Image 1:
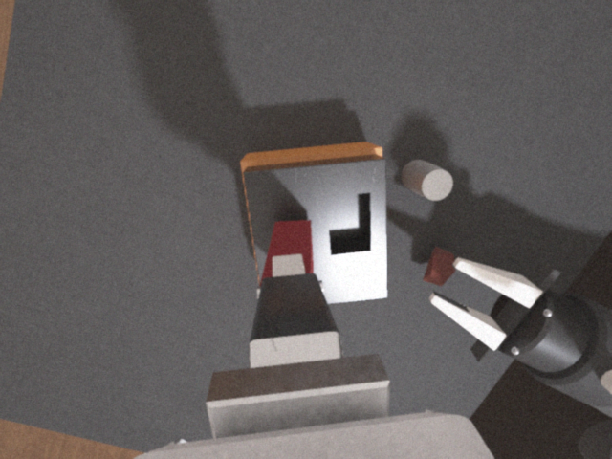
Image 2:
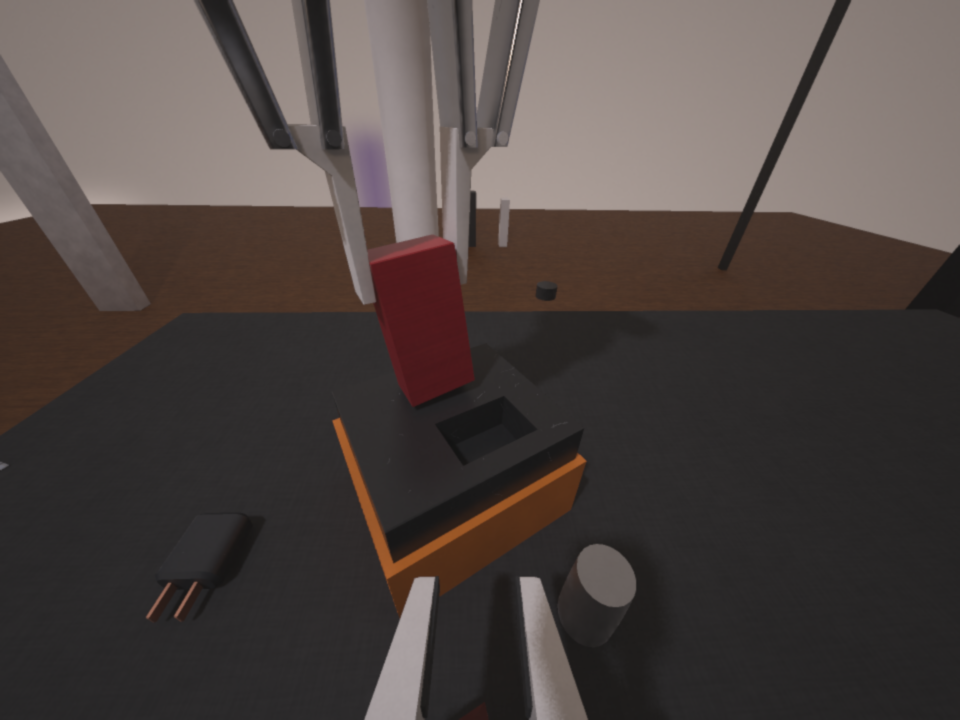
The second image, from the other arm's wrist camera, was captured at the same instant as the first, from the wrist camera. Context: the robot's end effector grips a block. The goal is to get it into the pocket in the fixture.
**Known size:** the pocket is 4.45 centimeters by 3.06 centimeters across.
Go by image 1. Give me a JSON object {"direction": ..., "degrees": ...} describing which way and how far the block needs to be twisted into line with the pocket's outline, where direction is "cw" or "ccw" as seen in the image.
{"direction": "ccw", "degrees": 2}
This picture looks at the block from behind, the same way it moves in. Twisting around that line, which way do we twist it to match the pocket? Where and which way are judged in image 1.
Counterclockwise.
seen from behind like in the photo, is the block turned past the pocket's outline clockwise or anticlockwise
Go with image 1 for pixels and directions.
clockwise
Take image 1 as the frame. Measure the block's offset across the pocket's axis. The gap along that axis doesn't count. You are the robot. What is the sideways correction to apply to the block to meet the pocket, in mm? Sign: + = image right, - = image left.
+41.2 mm
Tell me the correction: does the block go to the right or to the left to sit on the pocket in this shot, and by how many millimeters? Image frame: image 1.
To the right, 41.2 millimeters
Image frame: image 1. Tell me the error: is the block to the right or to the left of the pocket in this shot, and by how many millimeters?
To the left, 41.2 millimeters
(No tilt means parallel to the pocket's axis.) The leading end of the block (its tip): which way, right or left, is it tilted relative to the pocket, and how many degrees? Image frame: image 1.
Right, 6°
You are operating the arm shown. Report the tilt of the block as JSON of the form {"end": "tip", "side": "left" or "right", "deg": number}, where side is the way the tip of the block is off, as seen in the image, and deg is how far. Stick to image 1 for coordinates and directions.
{"end": "tip", "side": "right", "deg": 6}
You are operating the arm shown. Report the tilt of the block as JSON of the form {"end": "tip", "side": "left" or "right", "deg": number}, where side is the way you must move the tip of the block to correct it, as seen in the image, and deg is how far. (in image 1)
{"end": "tip", "side": "left", "deg": 6}
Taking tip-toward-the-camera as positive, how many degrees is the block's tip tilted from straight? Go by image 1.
5 degrees
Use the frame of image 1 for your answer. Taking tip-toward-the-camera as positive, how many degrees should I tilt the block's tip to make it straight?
-5 degrees
